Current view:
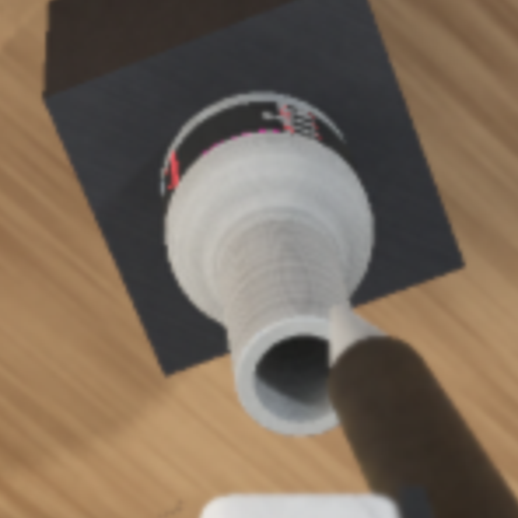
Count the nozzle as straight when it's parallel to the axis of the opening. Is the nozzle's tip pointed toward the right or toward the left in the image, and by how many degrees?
Toward the left, 3°
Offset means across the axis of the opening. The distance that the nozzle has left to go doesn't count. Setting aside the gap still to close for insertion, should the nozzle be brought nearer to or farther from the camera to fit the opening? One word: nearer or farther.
farther
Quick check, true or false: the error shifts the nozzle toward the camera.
True
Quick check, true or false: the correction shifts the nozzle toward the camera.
False
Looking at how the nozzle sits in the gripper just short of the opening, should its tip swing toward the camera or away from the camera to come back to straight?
Its tip should swing 11° toward the camera.
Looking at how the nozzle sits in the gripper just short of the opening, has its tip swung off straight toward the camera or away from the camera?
Its tip has swung 11° away from the camera.
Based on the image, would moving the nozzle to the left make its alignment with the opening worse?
No
